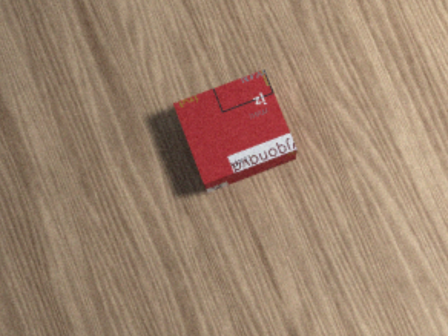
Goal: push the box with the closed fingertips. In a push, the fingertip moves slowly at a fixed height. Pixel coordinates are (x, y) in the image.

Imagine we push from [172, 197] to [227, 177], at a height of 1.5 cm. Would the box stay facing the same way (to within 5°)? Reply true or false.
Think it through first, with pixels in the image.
In the image, it goes mostly right.
The center of mass is at [235, 132].
The push's line passes below the center of mass.
Pushing right, below the center of mass, turns it counterclockwise.
Answer: false
